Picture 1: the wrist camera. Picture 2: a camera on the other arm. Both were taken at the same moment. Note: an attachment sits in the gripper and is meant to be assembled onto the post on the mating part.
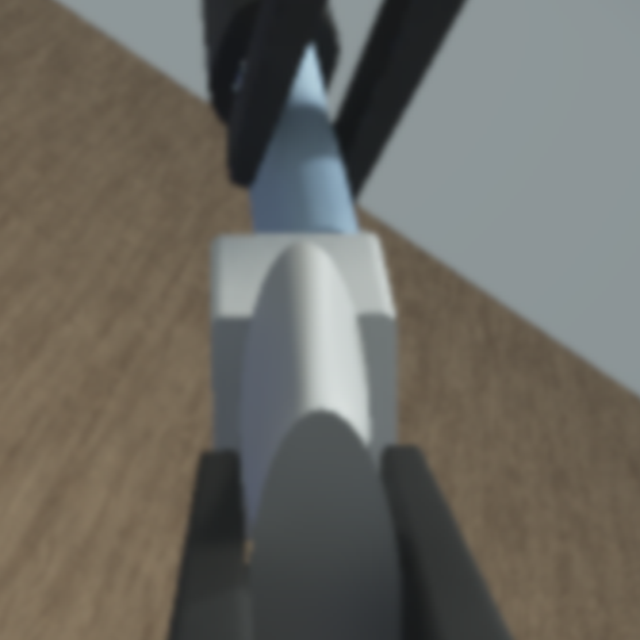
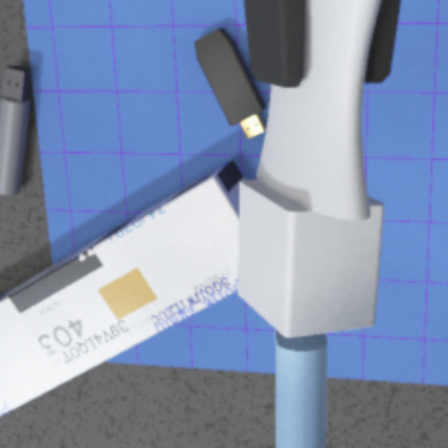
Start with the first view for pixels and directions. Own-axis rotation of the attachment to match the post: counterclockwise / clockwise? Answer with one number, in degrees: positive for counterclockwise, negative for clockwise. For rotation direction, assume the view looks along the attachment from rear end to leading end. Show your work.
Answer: Across its leading end, its midline runs from (212, 337) to (378, 334)
Matched to the post, that would run from (217, 309) to (373, 362)
So it's rolled about 21° counterclockwise
Answer: -21

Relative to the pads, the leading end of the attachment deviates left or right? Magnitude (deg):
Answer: right, 1°

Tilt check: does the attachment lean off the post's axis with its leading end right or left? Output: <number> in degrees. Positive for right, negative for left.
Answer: 1

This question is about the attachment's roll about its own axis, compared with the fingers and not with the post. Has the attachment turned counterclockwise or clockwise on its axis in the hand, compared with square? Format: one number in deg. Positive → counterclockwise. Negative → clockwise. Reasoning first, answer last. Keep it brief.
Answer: Across its leading end, its midline runs from (212, 337) to (378, 334)
Square in the fingers, that would run from (212, 337) to (378, 334)
So it's rolled about 0°
Answer: 0

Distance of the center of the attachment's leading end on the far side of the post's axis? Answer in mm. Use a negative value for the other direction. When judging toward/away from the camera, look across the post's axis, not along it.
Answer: 2.7

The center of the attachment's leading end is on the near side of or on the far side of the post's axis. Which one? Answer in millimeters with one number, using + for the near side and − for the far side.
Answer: -2.7

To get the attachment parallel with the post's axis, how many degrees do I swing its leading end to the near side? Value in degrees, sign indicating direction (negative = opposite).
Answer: 2
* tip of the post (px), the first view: (314, 289)
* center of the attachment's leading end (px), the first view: (295, 336)
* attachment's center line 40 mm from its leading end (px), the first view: (319, 584)
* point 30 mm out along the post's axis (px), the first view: (346, 464)
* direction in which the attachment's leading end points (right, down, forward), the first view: [0.01, -0.21, 0.98]
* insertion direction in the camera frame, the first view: [-0.02, -0.24, 0.97]
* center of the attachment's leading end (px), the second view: (303, 309)
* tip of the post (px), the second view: (300, 335)
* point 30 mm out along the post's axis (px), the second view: (302, 121)
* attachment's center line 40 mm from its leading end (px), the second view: (317, 19)
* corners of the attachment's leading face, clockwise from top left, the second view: (235, 293), (319, 284), (377, 326), (285, 339)
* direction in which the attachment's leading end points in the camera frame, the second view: [-0.03, 0.94, 0.34]
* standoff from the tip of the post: 2.7 mm
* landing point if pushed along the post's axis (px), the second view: (303, 327)
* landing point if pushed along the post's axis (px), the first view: (293, 322)

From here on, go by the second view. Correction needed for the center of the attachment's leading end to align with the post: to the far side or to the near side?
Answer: near side

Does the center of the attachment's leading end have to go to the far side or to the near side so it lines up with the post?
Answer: near side
